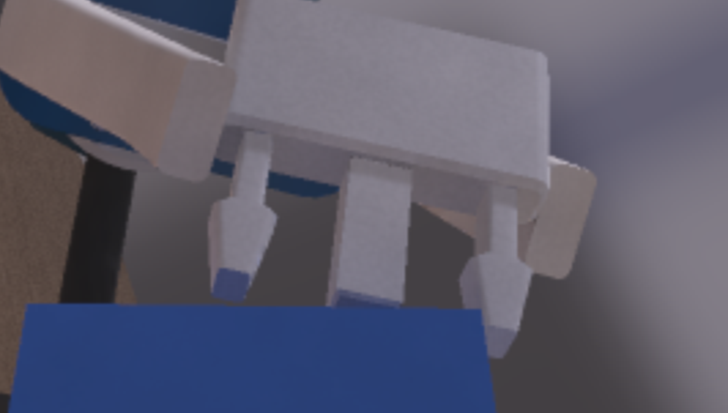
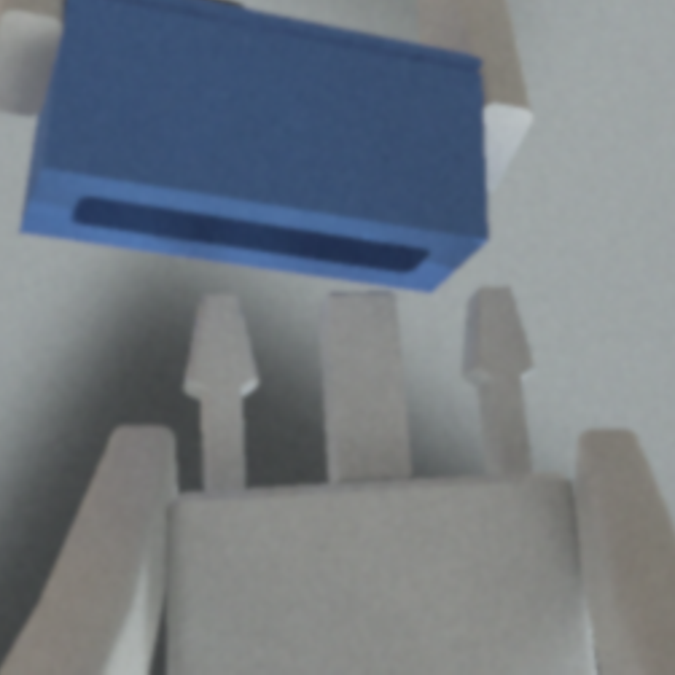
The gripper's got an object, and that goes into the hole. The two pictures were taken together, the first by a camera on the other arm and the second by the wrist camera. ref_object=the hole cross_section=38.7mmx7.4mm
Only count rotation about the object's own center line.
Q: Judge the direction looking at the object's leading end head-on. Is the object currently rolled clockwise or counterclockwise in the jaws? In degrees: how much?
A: 11° counterclockwise
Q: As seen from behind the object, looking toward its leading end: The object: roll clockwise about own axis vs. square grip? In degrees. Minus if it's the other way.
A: 11
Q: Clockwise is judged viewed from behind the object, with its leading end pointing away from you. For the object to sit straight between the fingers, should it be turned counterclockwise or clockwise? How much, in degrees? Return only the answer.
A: 11° counterclockwise
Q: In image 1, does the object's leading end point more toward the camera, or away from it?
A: toward
